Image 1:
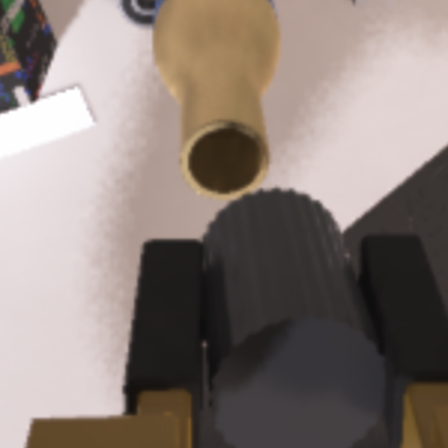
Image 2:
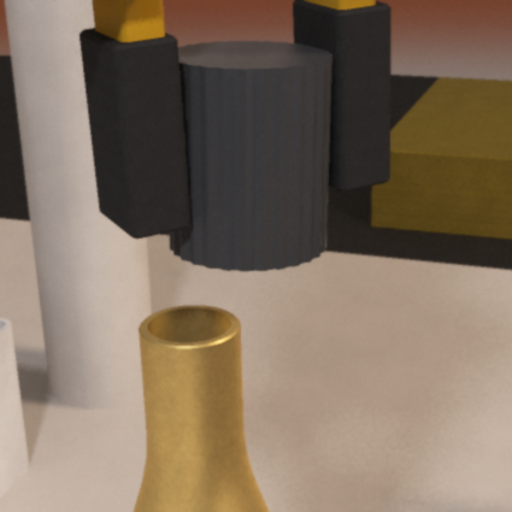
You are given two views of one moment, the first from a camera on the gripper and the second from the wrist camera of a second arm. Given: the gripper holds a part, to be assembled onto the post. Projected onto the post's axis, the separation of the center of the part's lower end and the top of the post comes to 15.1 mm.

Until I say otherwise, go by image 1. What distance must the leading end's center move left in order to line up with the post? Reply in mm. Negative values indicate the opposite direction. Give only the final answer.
+6.4
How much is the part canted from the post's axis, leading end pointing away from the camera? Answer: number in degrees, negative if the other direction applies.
0
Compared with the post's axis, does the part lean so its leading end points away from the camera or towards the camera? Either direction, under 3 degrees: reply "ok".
ok
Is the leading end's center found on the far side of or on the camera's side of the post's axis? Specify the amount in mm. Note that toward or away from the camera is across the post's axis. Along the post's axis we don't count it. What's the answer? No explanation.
8.5 mm to the far side
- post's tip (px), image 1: (225, 161)
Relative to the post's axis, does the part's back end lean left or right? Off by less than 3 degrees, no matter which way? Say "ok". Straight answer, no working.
ok
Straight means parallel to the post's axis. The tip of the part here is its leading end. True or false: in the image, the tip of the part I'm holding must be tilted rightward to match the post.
True
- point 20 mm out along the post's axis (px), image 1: (230, 231)
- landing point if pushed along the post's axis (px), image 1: (263, 197)
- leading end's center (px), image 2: (248, 244)
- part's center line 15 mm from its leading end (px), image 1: (284, 316)
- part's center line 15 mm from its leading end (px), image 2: (248, 149)
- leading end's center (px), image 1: (271, 251)
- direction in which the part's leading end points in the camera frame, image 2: [0.00, 0.92, 0.39]
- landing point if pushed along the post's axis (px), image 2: (250, 332)
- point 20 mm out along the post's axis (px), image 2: (183, 208)
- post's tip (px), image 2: (189, 324)
